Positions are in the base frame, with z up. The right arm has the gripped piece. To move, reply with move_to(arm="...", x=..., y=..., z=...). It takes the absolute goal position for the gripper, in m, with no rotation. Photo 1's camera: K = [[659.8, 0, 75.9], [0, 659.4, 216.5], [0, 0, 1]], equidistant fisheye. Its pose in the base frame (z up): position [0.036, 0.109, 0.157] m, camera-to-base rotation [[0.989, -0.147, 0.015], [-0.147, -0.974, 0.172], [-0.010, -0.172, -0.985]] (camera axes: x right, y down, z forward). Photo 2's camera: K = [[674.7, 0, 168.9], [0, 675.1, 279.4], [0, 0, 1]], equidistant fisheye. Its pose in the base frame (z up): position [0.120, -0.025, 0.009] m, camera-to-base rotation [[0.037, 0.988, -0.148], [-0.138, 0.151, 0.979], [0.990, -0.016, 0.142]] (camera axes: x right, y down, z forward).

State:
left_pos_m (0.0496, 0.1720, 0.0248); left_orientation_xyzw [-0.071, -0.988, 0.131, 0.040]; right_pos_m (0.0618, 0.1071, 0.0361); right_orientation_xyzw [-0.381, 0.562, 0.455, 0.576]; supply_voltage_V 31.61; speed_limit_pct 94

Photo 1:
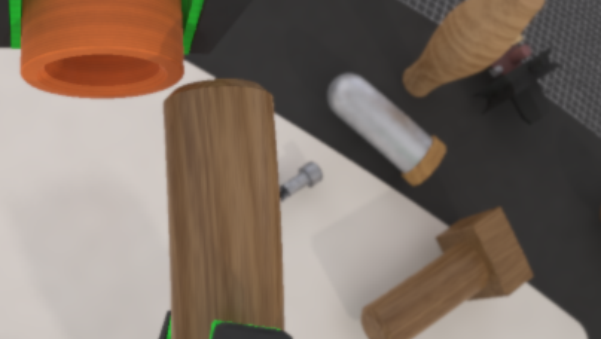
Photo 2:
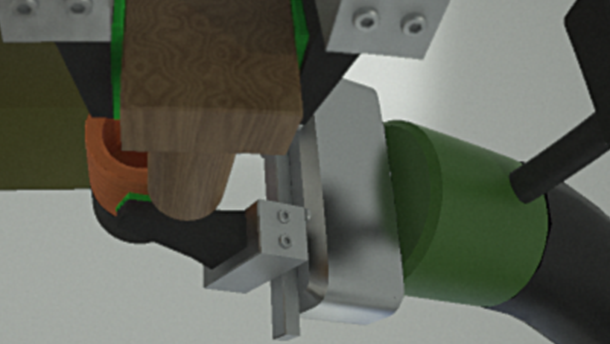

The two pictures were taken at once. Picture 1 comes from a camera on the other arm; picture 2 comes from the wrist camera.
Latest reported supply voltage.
31.61 V
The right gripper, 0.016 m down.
move_to(arm="right", x=0.0618, y=0.1071, z=0.0201)
